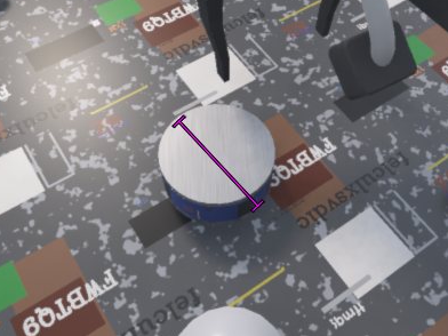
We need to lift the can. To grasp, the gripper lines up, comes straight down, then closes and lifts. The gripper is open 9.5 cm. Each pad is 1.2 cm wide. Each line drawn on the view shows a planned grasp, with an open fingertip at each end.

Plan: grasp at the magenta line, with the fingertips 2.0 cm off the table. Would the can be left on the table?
No
